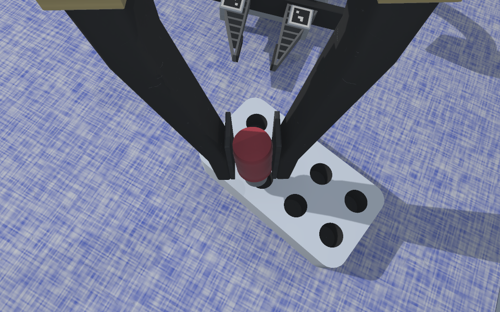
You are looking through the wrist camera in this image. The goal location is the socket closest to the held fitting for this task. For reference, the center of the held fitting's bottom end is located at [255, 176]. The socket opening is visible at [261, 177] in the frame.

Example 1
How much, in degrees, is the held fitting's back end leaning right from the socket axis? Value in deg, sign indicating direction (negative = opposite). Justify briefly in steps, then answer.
Leading end at [255, 176]
30 mm back along its center line: [253, 156]
If it were straight, that would be at [259, 160]
The difference has a component of 6.7 px left
At about 1.91 px/mm, that's 6.7 / 1.91 = 3.5 mm
Its back end leans asin(3.5 / 30) = 7° that way, so its leading end points right
So: -7
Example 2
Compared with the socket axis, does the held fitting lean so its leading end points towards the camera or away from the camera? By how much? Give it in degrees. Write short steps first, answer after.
Leading end at [255, 176]
30 mm back along its center line: [253, 156]
If it were straight, that would be at [259, 160]
The difference has a component of 2.4 px away from the camera
At about 1.8 px/mm, that's 2.4 / 1.8 = 1.3 mm
Its back end leans asin(1.3 / 30) = 2° that way, so its leading end points towards the camera
So: Towards, 2 deg
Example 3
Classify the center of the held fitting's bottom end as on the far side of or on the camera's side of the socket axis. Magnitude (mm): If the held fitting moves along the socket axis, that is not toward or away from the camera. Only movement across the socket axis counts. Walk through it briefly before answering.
Leading end at [255, 176], socket at [261, 177]
Gap along the axis ≈ 9.6 mm
Pushed straight in, it lands at [255, 180]
Its miss has a component of 4.3 px towards the camera
Scale that way ≈ 1.49 px/mm
Offset = 4.3 / 1.49 = 2.9 mm
So: Camera's side, 2.9 mm
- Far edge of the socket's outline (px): [264, 167]
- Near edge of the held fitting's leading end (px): [253, 186]
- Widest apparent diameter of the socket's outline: 23 px
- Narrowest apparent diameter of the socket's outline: 22 px
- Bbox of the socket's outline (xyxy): [250, 166, 273, 188]
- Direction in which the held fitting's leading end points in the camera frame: [0.06, 0.41, 0.91]
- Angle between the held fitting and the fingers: 3 deg
